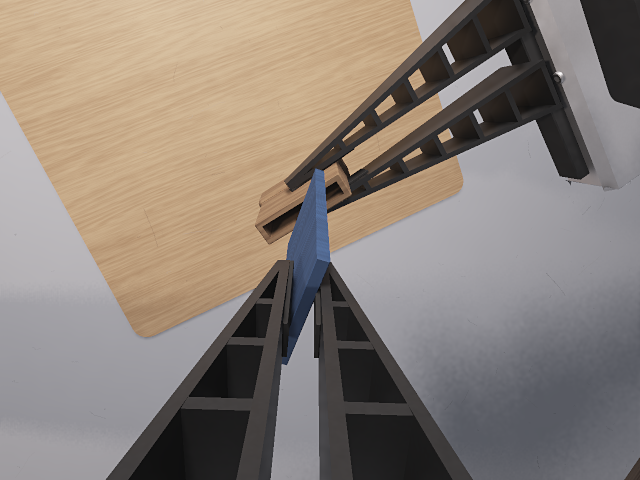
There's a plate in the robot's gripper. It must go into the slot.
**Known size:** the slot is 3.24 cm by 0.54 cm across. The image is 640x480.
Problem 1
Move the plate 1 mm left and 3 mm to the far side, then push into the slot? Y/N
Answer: No. Swing the plate's tail end 4 deg to the near side, pivoting on its tip. Turn it 38 deg clockwise, as seen from its tail end. Then make that move, and guide it straight in.
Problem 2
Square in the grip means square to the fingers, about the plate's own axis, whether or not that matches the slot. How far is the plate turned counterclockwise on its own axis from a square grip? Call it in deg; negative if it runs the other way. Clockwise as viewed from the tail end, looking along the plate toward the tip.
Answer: -17
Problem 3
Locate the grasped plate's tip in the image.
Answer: [305, 208]
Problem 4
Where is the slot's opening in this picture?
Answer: [302, 210]
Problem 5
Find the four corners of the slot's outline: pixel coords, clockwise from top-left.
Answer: [262, 226], [336, 181], [344, 193], [270, 238]
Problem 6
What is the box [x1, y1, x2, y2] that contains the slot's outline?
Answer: [262, 181, 344, 238]
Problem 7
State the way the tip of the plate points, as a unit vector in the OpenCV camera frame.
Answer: [-0.01, -0.45, 0.89]
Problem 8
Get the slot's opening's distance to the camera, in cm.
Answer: 16.4 cm
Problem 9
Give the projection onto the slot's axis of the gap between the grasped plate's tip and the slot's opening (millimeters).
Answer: 8 mm
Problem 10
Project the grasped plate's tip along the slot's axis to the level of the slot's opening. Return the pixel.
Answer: [305, 202]
